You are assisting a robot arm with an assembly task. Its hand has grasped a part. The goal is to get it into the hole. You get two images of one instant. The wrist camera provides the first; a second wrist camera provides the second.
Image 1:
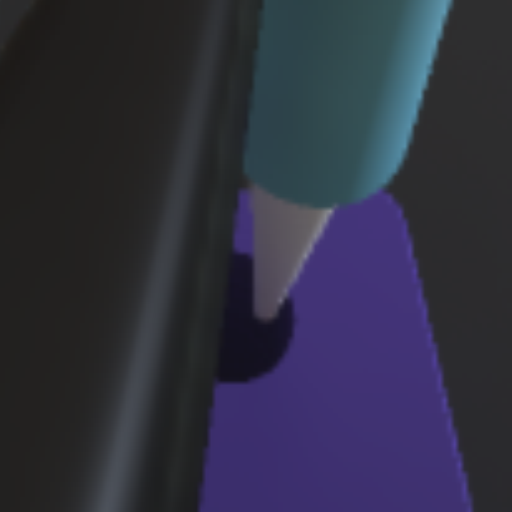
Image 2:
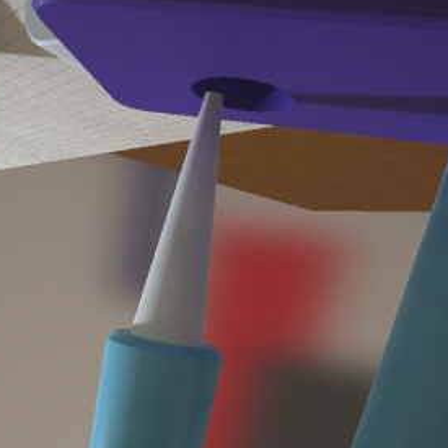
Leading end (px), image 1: (264,309)
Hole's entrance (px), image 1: (230,315)
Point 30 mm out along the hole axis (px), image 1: (280,98)
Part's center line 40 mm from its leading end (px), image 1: (338,9)
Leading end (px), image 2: (214,94)
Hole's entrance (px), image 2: (241,95)
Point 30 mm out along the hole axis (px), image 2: (183,370)
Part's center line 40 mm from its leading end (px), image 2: (147,440)
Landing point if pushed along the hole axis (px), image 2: (214,93)
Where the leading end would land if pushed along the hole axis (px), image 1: (264,310)

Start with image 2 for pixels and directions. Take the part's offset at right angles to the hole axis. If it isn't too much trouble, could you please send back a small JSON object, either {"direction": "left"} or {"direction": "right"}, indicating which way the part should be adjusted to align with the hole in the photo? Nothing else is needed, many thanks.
{"direction": "right"}

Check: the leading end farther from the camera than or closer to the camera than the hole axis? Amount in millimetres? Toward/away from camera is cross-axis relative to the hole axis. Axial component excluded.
Farther, 1 mm

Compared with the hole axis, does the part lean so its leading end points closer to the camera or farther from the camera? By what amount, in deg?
0°

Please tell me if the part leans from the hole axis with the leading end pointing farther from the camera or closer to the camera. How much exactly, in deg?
0°

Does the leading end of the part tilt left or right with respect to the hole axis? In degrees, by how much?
0°

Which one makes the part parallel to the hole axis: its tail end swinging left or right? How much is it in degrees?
0°

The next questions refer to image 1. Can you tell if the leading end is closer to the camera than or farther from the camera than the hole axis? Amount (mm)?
Farther, 1 mm
